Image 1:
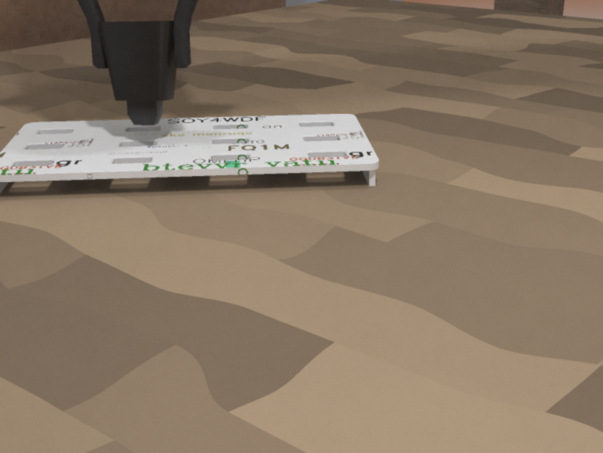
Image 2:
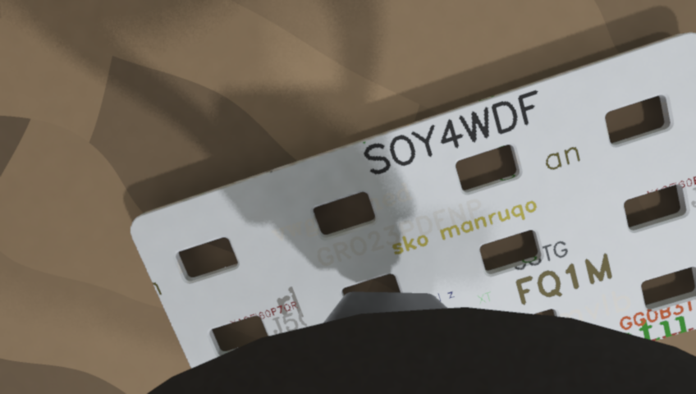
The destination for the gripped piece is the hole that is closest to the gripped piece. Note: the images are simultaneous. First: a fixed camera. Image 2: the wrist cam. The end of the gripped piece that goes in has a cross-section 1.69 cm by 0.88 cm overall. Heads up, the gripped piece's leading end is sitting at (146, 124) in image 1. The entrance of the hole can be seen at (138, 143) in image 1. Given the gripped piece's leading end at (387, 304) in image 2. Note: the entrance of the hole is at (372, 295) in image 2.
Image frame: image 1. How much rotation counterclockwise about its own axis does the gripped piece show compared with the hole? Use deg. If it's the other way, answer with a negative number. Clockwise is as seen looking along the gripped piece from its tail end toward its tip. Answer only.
-18.6
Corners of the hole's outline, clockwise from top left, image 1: (120, 140), (157, 139), (155, 145), (118, 146)
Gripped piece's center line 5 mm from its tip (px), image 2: (388, 309)
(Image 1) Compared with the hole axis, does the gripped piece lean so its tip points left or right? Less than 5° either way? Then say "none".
none
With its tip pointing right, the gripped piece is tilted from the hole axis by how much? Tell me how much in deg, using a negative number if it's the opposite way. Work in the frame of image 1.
-1.0
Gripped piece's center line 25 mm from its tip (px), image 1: (143, 75)
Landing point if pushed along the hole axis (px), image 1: (147, 142)
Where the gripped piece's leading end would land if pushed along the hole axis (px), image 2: (385, 291)
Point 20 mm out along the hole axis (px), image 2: (375, 323)
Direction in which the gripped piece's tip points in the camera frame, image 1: [0.02, 0.97, 0.23]
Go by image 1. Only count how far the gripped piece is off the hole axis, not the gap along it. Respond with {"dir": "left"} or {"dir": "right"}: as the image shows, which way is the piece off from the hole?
{"dir": "right"}
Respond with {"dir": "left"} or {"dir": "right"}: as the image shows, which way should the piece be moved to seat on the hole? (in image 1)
{"dir": "left"}
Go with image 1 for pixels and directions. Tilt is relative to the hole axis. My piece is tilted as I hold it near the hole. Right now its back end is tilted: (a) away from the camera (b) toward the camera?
a
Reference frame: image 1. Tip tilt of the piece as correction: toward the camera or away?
As correction, the tip should be tilted 8.0° away from the camera.
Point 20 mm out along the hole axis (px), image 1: (135, 105)
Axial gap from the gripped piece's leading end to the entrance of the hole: 0.010 m
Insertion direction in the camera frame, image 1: [0.01, 0.93, 0.37]
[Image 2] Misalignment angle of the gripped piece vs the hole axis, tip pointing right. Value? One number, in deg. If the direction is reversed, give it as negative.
1.3
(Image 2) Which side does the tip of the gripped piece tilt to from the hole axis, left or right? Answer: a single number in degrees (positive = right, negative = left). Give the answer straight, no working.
1.3
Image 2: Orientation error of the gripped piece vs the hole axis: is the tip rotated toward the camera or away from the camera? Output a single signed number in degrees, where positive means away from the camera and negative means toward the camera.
8.0
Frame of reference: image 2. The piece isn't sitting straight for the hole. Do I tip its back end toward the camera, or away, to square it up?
Away
